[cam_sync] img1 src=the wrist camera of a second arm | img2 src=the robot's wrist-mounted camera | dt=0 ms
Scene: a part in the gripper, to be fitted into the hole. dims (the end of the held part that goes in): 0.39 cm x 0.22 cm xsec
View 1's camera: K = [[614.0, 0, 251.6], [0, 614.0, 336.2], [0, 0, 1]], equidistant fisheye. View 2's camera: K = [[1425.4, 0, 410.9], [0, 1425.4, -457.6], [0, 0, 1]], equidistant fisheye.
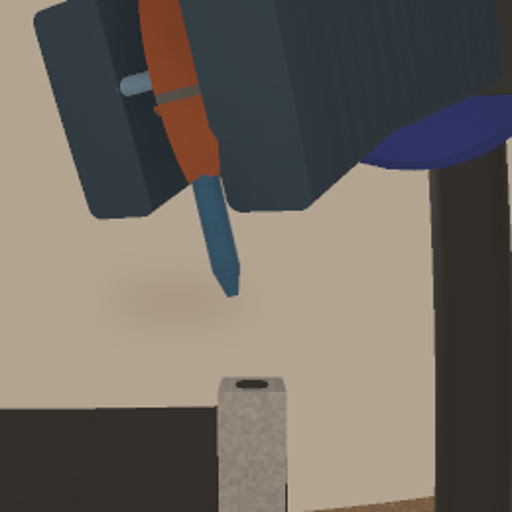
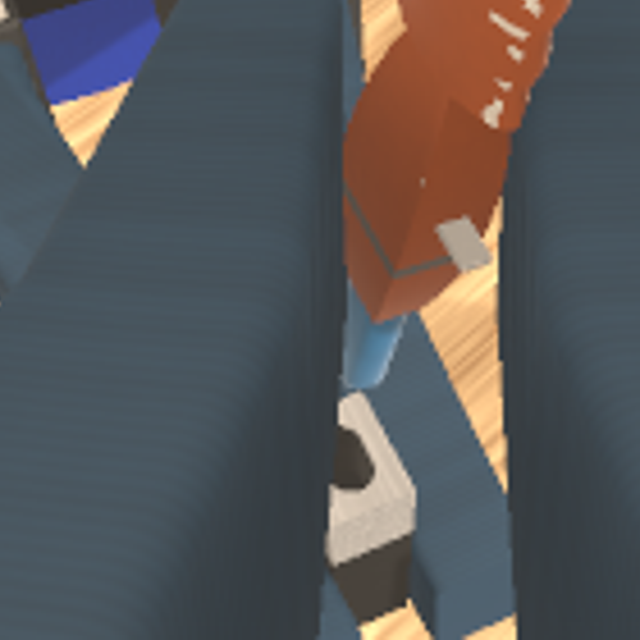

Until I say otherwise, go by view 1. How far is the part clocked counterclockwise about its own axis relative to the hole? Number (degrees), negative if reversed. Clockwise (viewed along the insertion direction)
-1
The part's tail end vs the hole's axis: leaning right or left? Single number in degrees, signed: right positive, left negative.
-13
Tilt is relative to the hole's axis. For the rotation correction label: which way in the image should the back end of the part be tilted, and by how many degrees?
Right, 13°
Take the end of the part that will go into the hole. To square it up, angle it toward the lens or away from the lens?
Toward the lens
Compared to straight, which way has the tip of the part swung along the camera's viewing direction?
Away from the camera
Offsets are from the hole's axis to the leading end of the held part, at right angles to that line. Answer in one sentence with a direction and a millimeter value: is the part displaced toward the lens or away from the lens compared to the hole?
It is displaced 2.1 mm toward the lens.
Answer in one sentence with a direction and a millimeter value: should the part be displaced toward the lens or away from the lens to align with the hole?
It should be displaced 2.1 mm away from the lens.
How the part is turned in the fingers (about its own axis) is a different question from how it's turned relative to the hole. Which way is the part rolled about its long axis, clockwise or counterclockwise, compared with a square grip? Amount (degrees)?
27° counterclockwise
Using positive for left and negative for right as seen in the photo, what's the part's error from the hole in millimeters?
+1.6 mm
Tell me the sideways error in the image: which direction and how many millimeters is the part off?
Left, 1.6 mm
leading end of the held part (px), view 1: (232, 295)
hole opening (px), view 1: (252, 384)
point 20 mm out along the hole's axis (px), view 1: (252, 150)
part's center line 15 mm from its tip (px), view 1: (191, 116)
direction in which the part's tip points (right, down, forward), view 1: [0.22, 0.96, 0.17]
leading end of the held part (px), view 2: (350, 377)
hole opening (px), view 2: (344, 458)
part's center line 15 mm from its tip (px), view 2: (401, 228)
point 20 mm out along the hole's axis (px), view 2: (335, 341)
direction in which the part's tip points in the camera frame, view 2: [-0.19, 0.87, 0.45]
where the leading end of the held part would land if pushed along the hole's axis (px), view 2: (353, 419)
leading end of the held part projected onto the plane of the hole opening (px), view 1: (233, 388)
